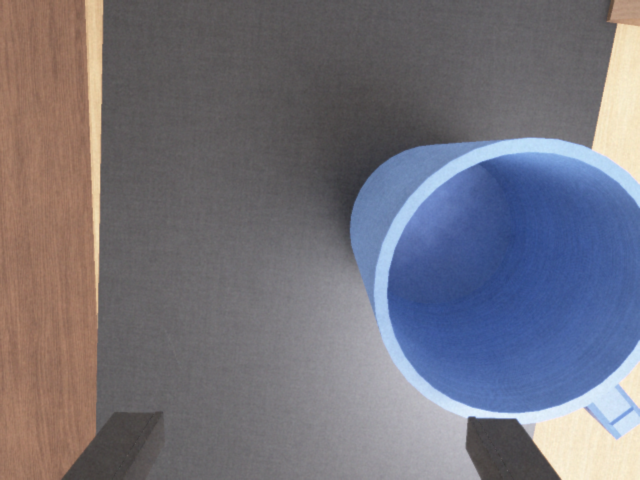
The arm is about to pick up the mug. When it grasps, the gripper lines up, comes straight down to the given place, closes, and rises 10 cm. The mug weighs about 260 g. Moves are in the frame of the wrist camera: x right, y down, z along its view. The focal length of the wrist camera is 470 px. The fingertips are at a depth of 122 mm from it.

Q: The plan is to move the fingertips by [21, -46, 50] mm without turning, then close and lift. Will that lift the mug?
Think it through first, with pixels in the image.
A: Open fingertips: [266, 246] and [479, 250]
Their height above the table: 59 mm
Way in: clear.
The fingers overlap it by 45 mm from their tips.
Width at the pads: 3 mm
Once gripped, the pads press on it head-on.
Weight: about 260 g
Center of mass: [468, 258], 43 mm horizontally from the middle of where it's gripped
The pads can hold that.
Answer: Yes.

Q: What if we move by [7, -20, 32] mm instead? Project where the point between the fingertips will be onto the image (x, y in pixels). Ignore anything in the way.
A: [337, 327]

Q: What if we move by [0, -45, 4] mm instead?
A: [315, 253]
